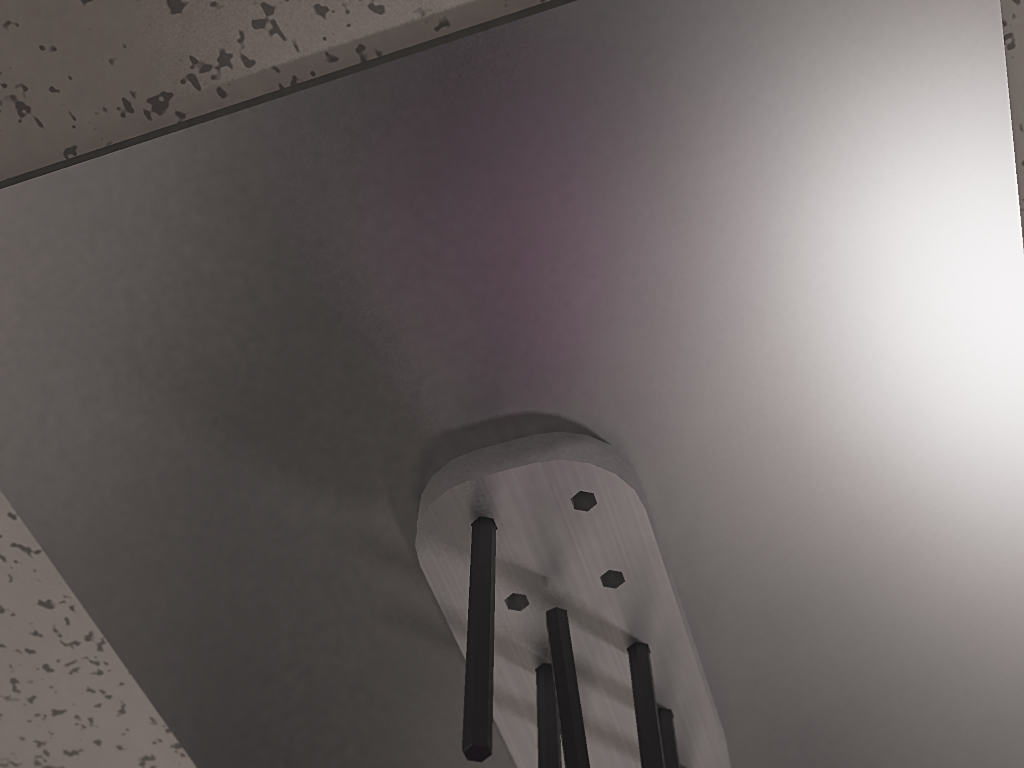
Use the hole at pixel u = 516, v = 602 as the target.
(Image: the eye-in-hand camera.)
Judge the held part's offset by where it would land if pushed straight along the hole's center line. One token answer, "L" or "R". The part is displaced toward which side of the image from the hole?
R
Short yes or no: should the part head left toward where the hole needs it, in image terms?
Yes
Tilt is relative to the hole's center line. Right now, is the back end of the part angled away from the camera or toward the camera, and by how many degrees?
Away from the camera, 9 degrees
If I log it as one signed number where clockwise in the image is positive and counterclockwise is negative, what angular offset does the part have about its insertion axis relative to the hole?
18°
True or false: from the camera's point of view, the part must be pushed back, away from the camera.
True
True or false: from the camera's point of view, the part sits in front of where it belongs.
True
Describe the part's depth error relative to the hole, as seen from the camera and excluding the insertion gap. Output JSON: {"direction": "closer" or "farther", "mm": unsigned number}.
{"direction": "closer", "mm": 1.6}
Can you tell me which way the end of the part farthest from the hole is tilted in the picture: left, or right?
Right
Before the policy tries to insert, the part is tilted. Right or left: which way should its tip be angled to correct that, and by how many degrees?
Right, 5 degrees
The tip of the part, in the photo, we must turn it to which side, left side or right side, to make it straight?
right
